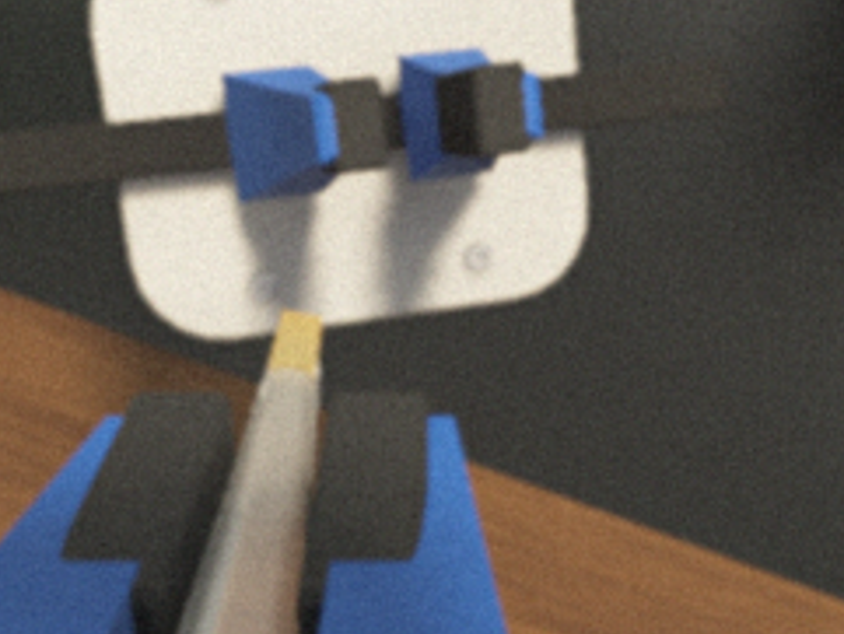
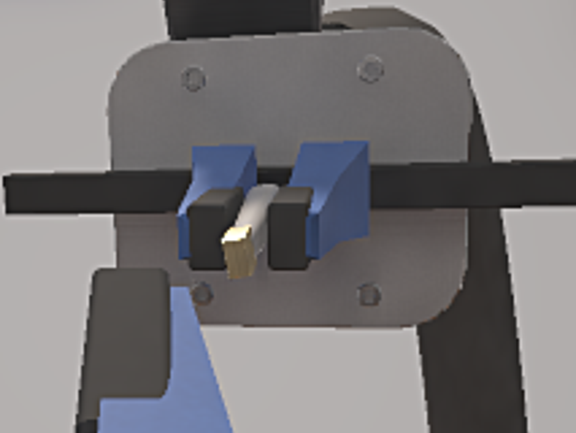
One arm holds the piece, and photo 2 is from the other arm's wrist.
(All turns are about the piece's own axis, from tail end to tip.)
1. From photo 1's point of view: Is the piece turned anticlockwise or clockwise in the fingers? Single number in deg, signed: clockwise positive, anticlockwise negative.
9
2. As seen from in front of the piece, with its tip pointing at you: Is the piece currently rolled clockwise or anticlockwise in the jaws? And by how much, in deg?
9 degrees anticlockwise
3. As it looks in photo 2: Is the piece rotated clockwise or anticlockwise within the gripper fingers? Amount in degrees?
9 degrees anticlockwise
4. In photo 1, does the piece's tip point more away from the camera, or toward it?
away
